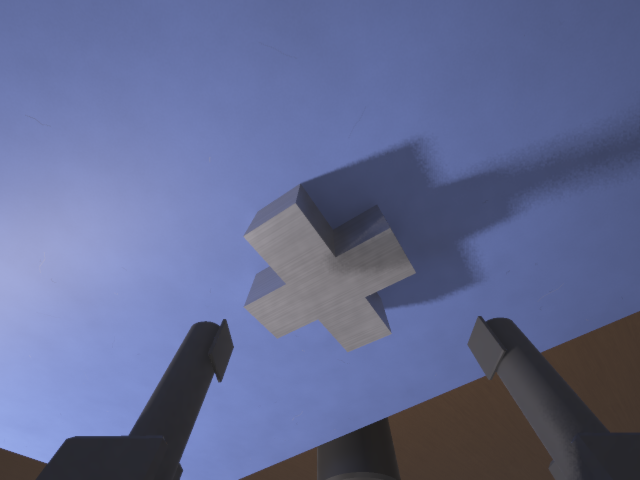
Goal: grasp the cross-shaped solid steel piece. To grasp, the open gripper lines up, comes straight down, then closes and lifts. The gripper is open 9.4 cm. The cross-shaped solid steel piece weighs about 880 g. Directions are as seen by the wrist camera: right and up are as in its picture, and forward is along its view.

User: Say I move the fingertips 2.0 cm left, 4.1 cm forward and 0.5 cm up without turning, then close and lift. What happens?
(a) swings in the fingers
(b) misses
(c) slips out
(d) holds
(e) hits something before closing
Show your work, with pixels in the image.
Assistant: Open fingertips: (221, 297) and (390, 294)
Their height above the table: 1.6 cm
Way in: clear.
The fingers overlap it by 1.2 cm from their tips.
Width at the pads: 6.8 cm
Once gripped, the pads press on it about 15° from head-on.
Weight: about 880 g
Center of mass: (325, 273), 1.4 cm horizontally from the middle of where it's gripped
The pads can hold that.
Answer: d

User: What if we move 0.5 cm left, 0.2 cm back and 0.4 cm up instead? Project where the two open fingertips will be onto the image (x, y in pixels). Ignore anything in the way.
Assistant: (217, 324) and (462, 321)

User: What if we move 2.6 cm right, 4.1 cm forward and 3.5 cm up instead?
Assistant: (304, 242) and (475, 239)

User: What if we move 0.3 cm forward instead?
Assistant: (232, 330) and (467, 327)
